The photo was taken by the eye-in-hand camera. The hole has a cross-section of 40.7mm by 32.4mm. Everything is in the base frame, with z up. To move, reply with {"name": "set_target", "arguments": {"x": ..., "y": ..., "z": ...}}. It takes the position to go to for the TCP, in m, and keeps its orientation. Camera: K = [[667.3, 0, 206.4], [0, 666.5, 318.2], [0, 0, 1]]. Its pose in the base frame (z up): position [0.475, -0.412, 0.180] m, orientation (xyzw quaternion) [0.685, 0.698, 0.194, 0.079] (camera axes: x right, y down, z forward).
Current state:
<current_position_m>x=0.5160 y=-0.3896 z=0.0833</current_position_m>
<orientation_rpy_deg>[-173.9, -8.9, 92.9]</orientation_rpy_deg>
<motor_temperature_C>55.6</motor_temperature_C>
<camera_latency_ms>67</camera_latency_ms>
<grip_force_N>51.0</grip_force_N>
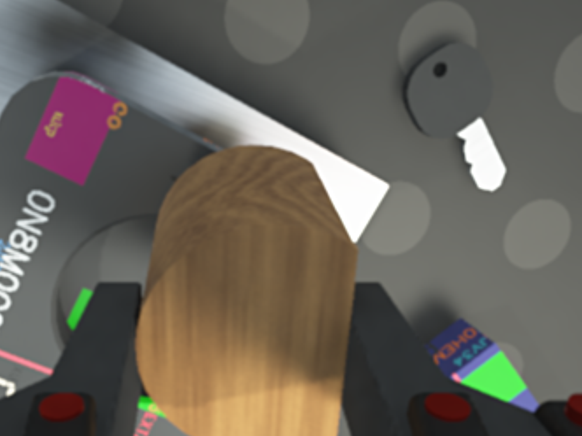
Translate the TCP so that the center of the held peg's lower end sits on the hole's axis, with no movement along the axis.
{"name": "set_target", "arguments": {"x": 0.5328, "y": -0.4083, "z": 0.0833}}

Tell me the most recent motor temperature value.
55.6 C
